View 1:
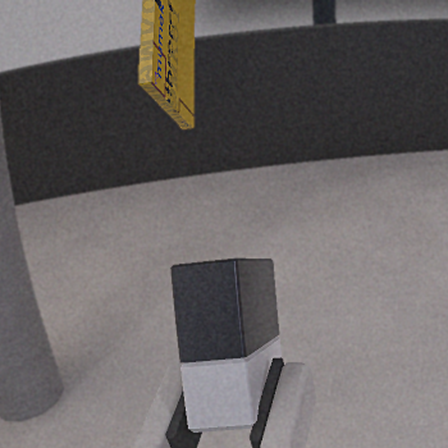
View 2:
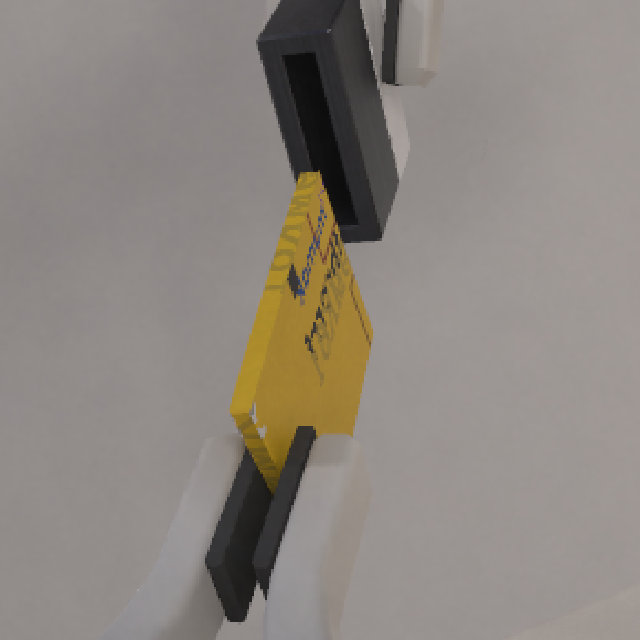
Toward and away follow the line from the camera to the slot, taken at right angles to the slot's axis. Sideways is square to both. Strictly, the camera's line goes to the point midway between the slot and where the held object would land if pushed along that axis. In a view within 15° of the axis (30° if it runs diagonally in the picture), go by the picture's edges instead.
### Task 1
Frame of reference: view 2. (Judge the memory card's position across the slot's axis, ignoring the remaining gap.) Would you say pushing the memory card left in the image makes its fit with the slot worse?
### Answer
No
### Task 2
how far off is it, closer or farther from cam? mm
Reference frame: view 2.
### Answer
closer, 5 mm
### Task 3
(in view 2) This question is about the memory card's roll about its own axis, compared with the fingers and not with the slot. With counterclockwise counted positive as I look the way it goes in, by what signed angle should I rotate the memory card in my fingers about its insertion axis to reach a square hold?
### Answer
-4°
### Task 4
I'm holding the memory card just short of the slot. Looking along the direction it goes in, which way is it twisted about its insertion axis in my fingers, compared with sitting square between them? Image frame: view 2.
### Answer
Counterclockwise
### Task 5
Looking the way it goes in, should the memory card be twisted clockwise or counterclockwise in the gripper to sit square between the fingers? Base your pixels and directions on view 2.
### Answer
It should be twisted clockwise in the gripper.
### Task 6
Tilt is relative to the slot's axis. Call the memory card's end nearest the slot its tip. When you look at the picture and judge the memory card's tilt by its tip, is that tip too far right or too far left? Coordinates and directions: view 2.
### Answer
The tip is too far left.
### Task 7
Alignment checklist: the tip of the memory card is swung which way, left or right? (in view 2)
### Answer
left
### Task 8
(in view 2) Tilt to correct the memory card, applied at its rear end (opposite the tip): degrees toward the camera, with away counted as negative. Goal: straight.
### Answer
5°
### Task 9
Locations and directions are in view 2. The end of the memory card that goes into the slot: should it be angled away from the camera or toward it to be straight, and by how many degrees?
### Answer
Away from the camera, 5°
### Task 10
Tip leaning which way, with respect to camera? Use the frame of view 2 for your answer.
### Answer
Toward the camera.
